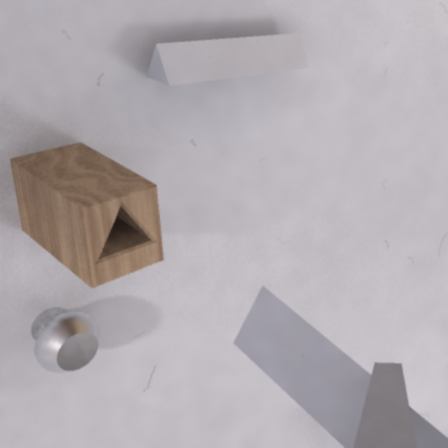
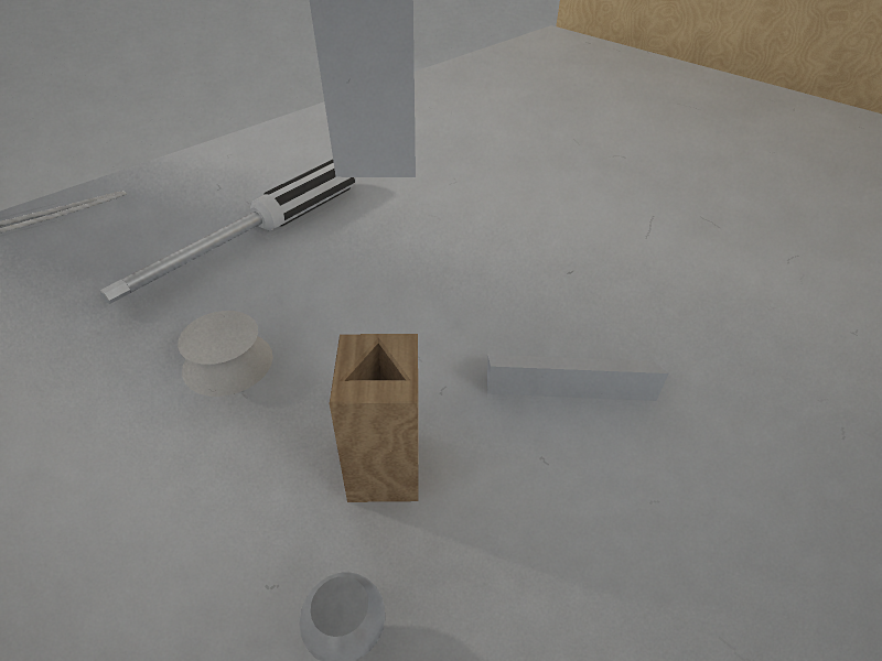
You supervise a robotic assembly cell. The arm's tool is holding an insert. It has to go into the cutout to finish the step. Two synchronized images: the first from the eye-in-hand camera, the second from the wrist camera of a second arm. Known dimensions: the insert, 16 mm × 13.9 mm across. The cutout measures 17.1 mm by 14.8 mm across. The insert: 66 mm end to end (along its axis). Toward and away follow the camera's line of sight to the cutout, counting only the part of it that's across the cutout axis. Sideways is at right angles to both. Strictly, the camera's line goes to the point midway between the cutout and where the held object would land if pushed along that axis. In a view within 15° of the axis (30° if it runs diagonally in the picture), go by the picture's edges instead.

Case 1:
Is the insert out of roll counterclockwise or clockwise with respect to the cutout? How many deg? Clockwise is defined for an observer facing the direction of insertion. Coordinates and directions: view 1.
0°

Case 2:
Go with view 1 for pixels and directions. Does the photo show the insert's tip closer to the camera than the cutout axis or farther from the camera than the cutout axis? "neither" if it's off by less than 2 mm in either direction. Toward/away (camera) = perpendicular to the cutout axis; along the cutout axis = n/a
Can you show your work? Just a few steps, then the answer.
View 1: leading end at (260, 314), cutout at (125, 236)
View 2: leading end at (376, 163), cutout at (376, 365)
Let g be the gap along the axis, d the offset away from view 1's camera, and s the offset downward in view 1
s ≈ -2.8 mm
In view 1 it looks 37.8 mm out along the axis: 0.58 g + 0.81 d + 0.01 s = 37.8
In view 2 it looks 41.5 mm out along the axis: 0.68 g - 0.61 d - 0.4 s = 41.5
Solving: g = 61.7 mm, d = 2.5 mm
So: farther

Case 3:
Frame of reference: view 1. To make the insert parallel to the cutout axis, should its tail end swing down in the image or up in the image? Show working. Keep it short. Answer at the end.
Leading end at (260, 314)
30 mm back along its center line: (341, 385)
If it were straight, that would be at (343, 369)
The difference has a component of 13.4 px down in the image
At about 4.7 px/mm, that's 13.4 / 4.7 = 2.9 mm
Its tail end leans asin(2.9 / 30) = 6° that way, so its leading end points up in the image
So: up

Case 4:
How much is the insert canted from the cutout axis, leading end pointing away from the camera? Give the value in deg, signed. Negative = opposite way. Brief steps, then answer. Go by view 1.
If it were straight, the insert would be seen about 48° from end-on
It's seen about 54° from end-on
Its tail end leans 54 - 48 = 6° farther from the camera, so its leading end points closer to the camera
So: -6
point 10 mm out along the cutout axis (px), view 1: (142, 247)
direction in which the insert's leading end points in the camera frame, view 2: [-0.02, 0.61, 0.79]
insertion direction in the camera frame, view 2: [-0.02, 0.72, 0.69]
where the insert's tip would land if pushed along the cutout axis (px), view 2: (389, 365)
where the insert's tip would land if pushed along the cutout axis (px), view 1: (136, 232)
